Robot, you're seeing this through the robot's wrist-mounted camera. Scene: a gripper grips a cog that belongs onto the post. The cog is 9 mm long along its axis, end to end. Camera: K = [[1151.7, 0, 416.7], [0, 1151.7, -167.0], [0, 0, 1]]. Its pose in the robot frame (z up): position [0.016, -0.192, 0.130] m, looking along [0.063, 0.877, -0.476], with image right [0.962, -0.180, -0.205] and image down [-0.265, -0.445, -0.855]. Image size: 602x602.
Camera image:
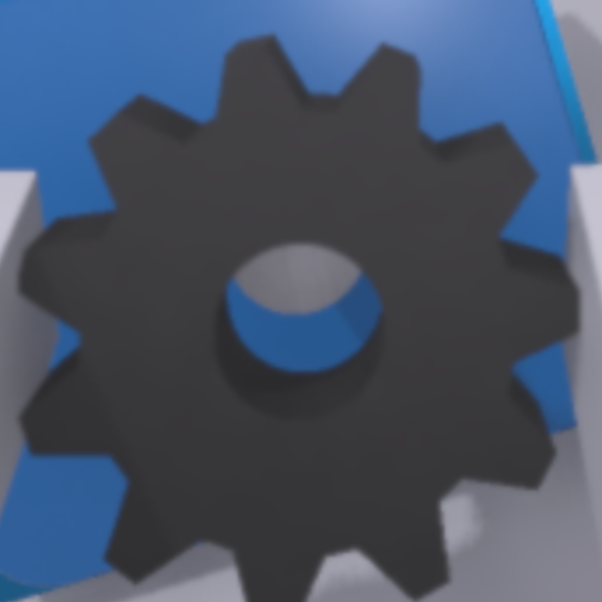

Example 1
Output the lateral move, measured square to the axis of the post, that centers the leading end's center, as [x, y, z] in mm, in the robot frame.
[-0.1, 2.1, 3.0]
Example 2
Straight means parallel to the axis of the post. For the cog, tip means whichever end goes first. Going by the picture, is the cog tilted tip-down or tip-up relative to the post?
tip-up
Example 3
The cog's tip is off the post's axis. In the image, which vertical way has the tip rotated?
Up
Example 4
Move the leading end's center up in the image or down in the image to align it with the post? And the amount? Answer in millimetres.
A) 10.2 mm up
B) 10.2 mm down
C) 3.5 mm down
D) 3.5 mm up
D
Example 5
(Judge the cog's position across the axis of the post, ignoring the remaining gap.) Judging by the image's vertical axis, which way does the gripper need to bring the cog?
Up
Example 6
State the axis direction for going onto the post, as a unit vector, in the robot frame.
[0.00, 0.82, -0.57]
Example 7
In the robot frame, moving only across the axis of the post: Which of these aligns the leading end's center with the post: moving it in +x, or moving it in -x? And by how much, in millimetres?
0.1 mm -x
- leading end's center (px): (305, 292)
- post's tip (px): (296, 239)
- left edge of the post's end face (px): (224, 239)
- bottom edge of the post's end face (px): (295, 314)
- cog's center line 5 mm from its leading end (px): (302, 312)
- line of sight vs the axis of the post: 12.9°
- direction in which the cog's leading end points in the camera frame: [-0.04, 0.07, 1.00]
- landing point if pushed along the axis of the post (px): (308, 279)
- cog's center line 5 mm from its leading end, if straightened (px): (301, 308)
